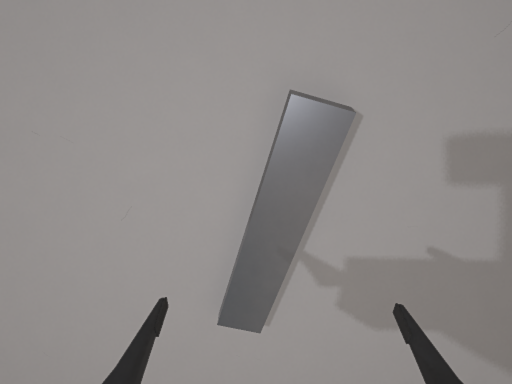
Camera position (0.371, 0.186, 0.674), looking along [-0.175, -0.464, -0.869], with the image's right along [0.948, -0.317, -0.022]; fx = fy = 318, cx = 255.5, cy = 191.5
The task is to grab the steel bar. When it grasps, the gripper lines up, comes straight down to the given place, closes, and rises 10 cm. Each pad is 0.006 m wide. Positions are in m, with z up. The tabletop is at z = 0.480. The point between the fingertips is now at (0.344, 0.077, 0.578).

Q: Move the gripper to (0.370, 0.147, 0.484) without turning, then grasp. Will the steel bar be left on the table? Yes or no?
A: Yes

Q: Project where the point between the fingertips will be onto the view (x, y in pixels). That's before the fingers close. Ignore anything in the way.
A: (282, 85)

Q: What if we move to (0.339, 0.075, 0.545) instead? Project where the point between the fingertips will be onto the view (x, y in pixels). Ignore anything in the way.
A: (270, 260)

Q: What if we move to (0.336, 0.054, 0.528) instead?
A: (275, 267)
